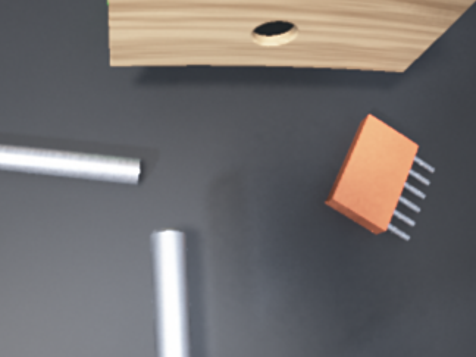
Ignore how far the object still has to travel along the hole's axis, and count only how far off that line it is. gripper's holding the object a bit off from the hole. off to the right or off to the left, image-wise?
to the left
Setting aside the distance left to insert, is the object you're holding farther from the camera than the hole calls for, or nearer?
Farther
